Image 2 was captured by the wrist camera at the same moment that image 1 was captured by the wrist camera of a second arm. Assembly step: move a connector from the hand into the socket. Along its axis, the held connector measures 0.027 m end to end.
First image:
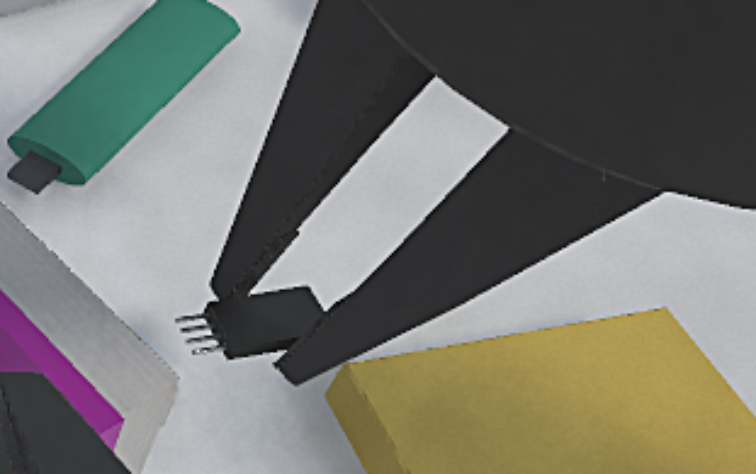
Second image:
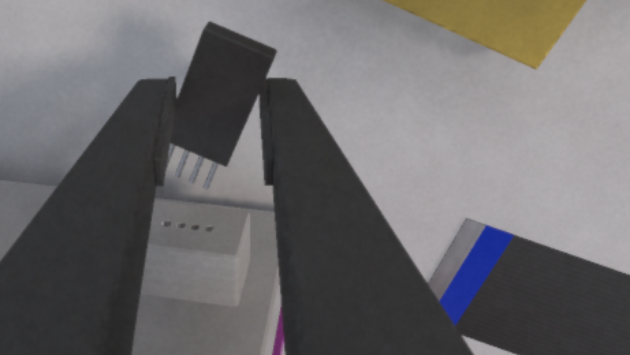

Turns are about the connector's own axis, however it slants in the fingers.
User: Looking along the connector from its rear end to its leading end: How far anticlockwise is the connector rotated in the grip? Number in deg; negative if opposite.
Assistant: -12
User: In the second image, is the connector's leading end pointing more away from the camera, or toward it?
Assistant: away
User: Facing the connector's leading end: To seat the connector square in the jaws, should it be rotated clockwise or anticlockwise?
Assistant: clockwise
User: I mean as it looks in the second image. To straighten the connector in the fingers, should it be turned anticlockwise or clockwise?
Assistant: anticlockwise
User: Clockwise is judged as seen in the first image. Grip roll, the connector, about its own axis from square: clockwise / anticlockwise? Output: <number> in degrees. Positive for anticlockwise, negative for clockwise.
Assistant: +12
